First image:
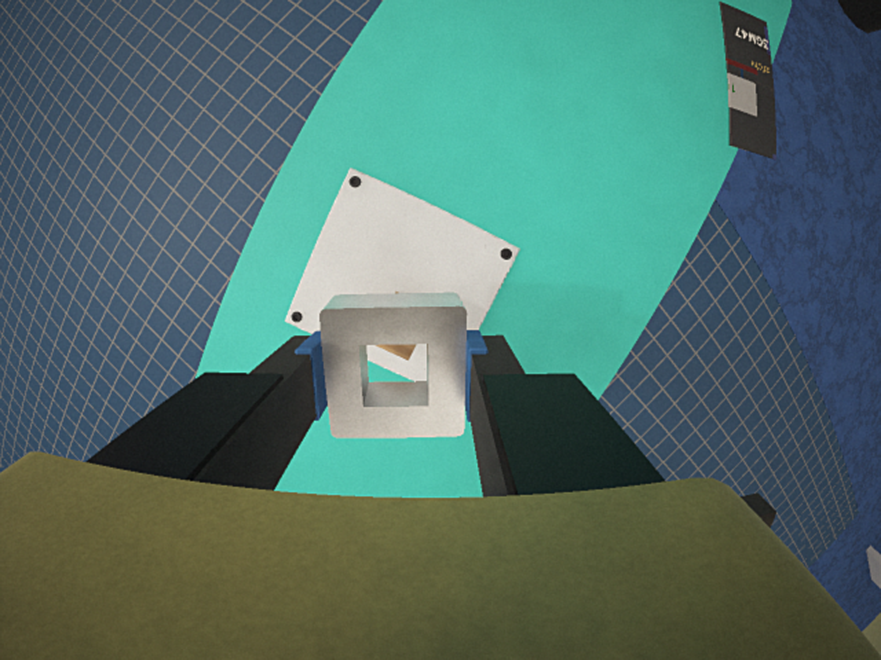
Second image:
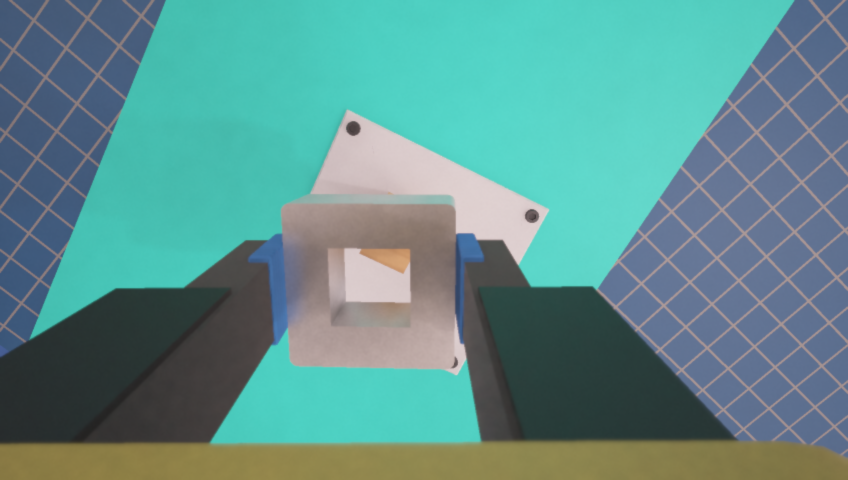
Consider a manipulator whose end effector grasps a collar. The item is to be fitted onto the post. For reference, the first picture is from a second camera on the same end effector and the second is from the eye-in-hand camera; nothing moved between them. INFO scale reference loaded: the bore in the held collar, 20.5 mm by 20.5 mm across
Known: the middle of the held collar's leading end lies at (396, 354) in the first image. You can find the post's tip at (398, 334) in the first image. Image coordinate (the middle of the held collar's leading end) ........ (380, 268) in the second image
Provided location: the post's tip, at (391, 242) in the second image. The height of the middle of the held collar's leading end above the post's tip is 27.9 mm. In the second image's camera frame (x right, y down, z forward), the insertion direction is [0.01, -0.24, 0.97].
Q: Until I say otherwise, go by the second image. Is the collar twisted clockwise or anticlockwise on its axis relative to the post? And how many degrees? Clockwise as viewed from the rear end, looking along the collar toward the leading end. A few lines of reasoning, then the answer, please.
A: Across its leading end, its midline runs from (306, 267) to (454, 269)
Matched to the post, that would run from (312, 235) to (446, 300)
So it's rolled about 26° anticlockwise
=> Anticlockwise, 26 degrees
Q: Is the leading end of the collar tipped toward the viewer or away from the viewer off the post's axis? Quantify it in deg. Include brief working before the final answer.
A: Leading end at (380, 268)
10 mm back along its center line: (375, 277)
If it were straight, that would be at (376, 279)
The difference has a component of 0.9 px toward the viewer
At about 3.5 px/mm, that's 0.9 / 3.5 = 0.3 mm
Its rear end leans asin(0.3 / 10) = 2° that way, so its leading end points away from the viewer
=> Away, 2 degrees
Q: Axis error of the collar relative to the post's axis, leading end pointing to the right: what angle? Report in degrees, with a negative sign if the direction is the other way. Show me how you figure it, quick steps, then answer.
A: Leading end at (380, 268)
10 mm back along its center line: (375, 277)
If it were straight, that would be at (376, 279)
The difference has a component of 1.9 px to the left
At about 3.7 px/mm, that's 1.9 / 3.7 = 0.5 mm
Its rear end leans asin(0.5 / 10) = 3° that way, so its leading end points to the right
=> 3
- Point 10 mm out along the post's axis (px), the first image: (396, 341)
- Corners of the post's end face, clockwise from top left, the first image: (388, 307), (426, 325), (408, 360), (371, 343)
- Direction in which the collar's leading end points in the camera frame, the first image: [-0.06, -0.30, 0.95]
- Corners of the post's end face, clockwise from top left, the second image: (379, 210), (424, 231), (403, 274), (359, 253)
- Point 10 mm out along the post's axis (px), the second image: (389, 250)
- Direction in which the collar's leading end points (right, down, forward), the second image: [0.05, -0.21, 0.98]
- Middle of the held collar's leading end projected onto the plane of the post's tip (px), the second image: (387, 243)
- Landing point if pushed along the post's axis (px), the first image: (402, 333)
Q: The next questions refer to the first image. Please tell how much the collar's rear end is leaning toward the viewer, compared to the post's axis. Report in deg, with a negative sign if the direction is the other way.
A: -2
